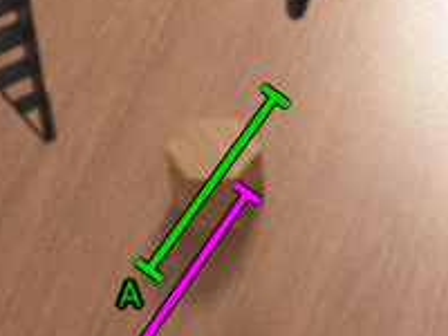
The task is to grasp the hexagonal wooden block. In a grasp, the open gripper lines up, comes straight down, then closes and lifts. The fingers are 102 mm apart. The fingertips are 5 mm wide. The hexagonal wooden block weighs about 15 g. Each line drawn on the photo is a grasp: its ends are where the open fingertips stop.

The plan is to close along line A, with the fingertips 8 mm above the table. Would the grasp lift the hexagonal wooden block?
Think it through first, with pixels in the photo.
Open fingertips: [148, 270] and [275, 96]
Way in: clear.
The fingers overlap it by 19 mm from their tips.
Width at the pads: 35 mm
Once gripped, the pads press on it about 15° from head-on.
Weight: about 15 g
Center of mass: [216, 173], 2 mm horizontally from the middle of where it's gripped
The pads can hold that.
Answer: Yes.
